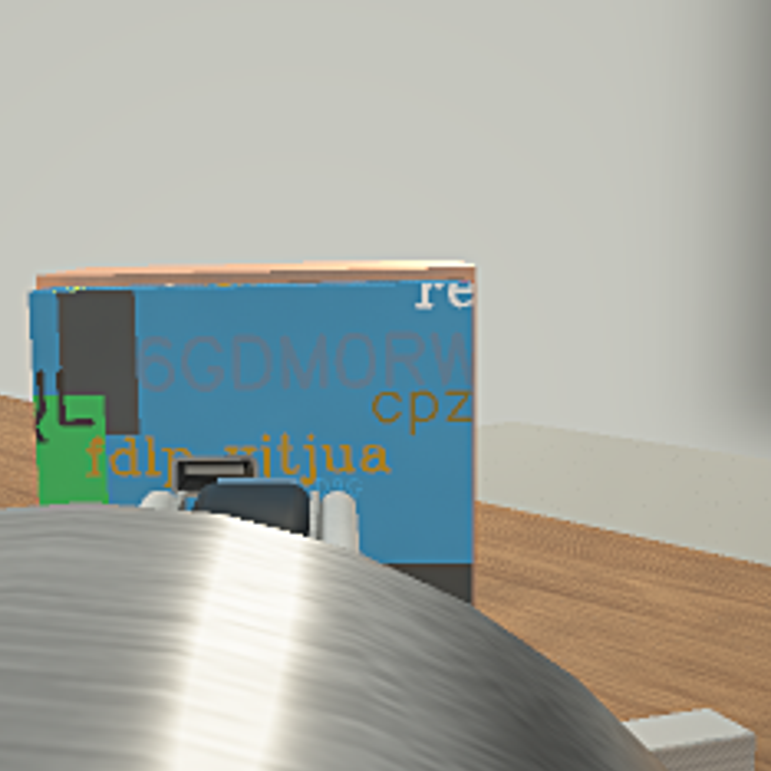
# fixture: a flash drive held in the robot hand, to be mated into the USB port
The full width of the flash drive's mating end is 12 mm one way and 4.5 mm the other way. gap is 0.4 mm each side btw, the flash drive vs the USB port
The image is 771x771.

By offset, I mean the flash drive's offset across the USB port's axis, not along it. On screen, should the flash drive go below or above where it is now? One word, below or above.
below

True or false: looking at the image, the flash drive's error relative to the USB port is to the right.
True
